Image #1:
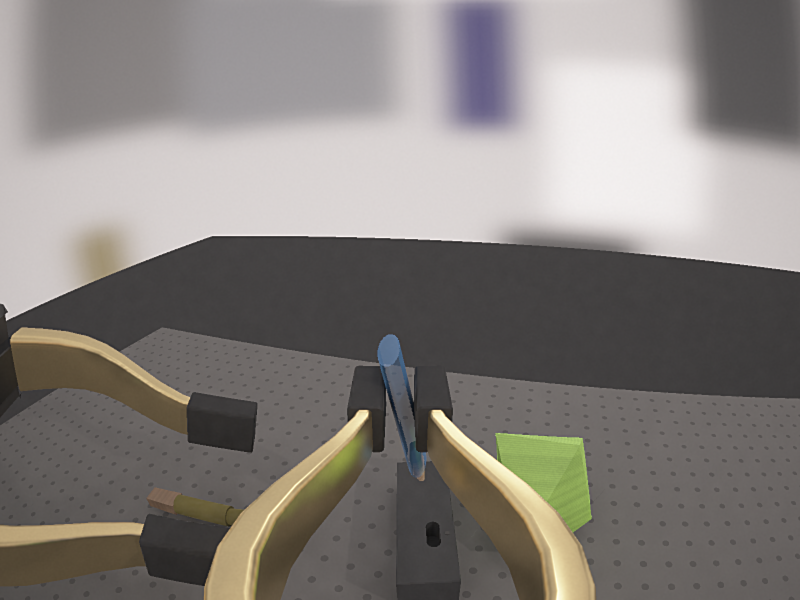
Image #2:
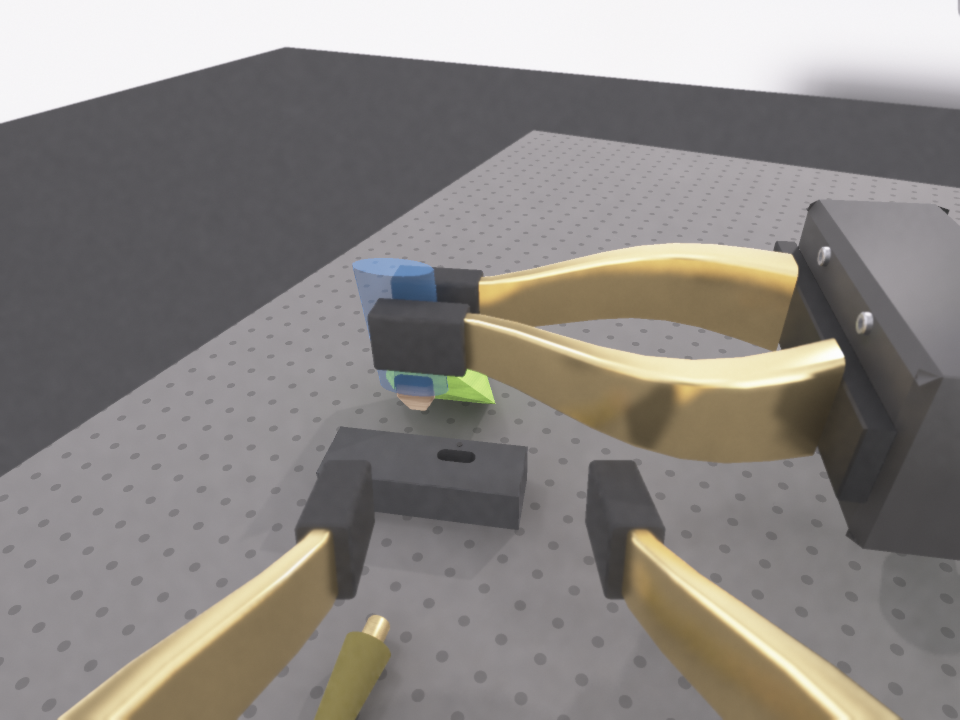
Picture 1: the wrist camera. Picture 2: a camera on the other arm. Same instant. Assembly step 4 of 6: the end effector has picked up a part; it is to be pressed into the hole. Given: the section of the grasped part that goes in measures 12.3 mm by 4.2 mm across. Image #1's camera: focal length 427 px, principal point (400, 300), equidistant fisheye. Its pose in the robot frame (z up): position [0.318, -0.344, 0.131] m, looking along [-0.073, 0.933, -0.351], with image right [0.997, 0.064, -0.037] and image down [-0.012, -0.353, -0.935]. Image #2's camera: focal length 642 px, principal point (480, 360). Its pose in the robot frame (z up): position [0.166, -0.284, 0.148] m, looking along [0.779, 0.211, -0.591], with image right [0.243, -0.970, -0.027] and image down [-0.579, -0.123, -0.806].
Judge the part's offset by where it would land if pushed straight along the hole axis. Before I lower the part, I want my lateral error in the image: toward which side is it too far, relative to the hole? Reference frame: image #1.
The left.

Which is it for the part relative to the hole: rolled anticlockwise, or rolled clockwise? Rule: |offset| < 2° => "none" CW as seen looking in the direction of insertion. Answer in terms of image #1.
none

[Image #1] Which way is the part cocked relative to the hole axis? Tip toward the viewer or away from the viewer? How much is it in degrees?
1° away

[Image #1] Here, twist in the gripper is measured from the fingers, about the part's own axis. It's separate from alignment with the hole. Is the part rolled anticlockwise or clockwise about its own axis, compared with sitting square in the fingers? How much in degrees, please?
0°

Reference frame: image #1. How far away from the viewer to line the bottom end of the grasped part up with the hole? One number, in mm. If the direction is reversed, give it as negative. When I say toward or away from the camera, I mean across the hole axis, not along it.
-10.3

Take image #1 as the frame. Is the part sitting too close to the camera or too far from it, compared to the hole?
Too far

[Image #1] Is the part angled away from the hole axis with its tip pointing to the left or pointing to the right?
right

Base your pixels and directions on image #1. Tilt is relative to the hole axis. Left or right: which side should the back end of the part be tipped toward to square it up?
Right
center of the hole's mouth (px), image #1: (433, 534)
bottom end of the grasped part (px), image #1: (421, 475)
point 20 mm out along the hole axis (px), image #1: (433, 502)
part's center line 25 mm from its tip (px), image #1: (408, 427)
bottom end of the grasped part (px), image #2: (418, 407)
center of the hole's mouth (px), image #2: (456, 456)
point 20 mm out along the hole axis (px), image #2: (453, 412)
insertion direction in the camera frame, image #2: [0.03, 0.81, 0.59]
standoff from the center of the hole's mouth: 24.3 mm
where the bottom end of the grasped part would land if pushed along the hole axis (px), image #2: (424, 461)
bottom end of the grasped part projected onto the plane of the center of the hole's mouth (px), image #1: (421, 515)
